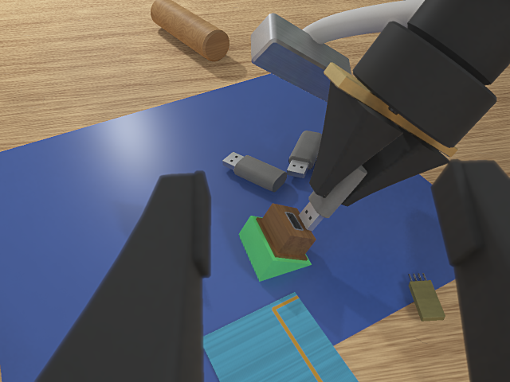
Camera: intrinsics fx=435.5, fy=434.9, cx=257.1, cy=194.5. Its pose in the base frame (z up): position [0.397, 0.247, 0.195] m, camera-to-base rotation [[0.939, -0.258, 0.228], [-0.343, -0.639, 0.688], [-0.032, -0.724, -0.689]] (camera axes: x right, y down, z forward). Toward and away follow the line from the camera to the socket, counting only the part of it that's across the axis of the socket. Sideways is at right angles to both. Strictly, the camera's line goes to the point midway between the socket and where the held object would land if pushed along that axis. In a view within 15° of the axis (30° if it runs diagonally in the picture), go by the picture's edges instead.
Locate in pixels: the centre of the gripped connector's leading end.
(305, 223)

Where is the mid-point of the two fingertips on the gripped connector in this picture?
(327, 195)

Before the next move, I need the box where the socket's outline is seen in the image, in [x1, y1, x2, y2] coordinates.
[285, 212, 302, 229]

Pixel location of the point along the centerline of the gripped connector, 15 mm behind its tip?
(321, 203)

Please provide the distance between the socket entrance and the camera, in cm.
24.0 cm

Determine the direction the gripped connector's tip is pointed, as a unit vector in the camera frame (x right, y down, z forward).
[-0.55, 0.73, 0.40]

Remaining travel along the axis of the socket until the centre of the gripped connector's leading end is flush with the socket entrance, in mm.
1.5 mm

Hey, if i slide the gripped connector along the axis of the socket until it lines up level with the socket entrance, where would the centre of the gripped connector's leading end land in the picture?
(303, 225)

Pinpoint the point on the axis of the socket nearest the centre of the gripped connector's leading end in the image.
(295, 219)

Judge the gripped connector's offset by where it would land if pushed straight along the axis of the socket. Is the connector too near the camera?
No

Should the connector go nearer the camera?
Yes

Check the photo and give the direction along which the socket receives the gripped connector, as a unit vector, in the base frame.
[-0.54, 0.00, -0.84]

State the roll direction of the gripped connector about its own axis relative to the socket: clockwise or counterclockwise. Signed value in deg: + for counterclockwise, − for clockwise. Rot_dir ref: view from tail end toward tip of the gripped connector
-3.3

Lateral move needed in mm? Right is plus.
-5.6 mm

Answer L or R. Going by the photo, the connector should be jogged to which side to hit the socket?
L

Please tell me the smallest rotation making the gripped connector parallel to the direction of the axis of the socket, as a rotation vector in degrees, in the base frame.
[0, -6, 0]

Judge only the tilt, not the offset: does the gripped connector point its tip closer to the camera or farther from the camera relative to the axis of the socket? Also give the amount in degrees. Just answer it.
4.2° closer

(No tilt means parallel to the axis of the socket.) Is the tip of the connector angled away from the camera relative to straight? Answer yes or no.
no

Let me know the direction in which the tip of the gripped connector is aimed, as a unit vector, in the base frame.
[-0.62, 0.00, -0.79]

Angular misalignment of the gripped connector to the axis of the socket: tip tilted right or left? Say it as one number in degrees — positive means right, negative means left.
-3.7

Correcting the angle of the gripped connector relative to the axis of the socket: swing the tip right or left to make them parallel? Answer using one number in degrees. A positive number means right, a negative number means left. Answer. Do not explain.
3.7
